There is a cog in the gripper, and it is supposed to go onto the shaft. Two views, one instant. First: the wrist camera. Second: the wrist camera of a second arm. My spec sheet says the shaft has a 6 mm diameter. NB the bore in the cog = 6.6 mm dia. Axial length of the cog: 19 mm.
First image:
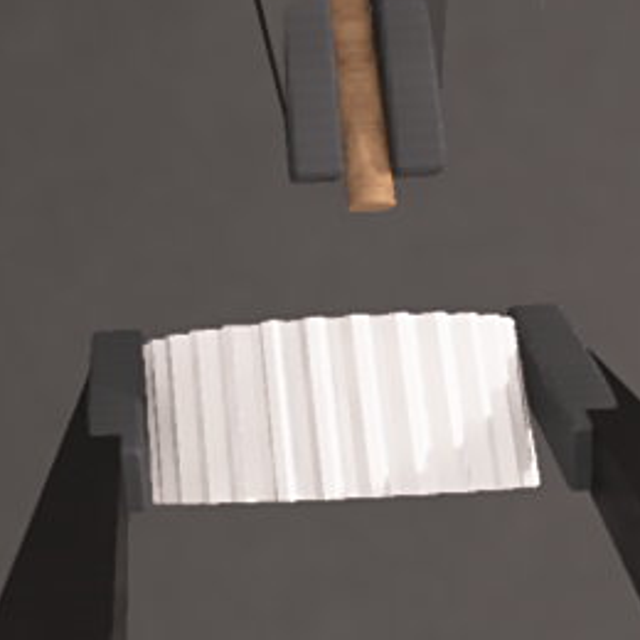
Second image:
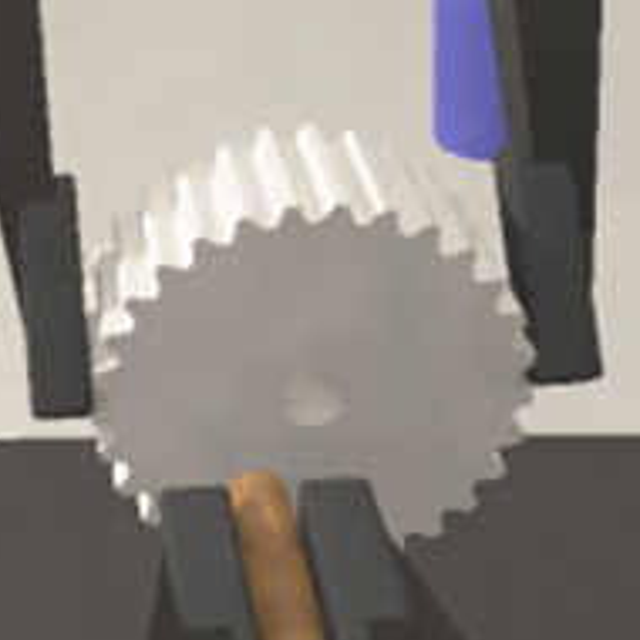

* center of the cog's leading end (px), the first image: [323, 336]
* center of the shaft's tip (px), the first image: [371, 207]
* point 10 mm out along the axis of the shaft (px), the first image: [381, 285]
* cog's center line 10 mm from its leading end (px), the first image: [332, 418]
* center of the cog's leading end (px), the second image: [311, 399]
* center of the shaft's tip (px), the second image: [256, 496]
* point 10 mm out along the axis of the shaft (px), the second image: [242, 436]
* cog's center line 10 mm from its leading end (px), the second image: [296, 347]
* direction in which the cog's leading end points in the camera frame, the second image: [-0.02, 0.42, -0.91]
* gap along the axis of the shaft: 15.9 mm
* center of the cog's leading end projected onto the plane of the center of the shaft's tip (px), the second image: [339, 491]
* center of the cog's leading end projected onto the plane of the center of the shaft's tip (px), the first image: [309, 212]

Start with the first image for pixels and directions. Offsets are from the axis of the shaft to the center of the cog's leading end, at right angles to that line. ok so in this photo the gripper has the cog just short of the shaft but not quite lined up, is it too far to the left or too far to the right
too far to the left

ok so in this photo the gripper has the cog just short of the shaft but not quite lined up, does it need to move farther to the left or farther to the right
farther to the right
